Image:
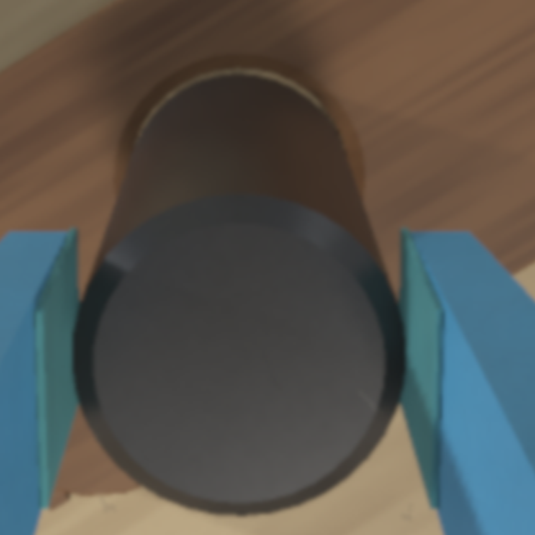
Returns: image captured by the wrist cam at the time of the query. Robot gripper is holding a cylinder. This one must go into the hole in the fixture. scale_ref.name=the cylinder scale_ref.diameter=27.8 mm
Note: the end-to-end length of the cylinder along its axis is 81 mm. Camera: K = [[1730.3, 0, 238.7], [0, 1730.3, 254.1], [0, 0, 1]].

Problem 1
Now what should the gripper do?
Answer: It's lined up and straight, so push it straight in.
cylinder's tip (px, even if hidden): (239, 180)
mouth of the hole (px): (239, 179)
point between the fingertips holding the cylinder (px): (239, 311)
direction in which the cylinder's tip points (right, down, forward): [0.00, -0.23, 0.97]

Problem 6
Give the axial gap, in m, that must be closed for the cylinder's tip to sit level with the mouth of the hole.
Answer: Hard to tell when looking along the axis: roughly 0.000 to 0.010 m. A side view would help.
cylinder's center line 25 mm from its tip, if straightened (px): (239, 221)
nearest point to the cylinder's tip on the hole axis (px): (239, 181)
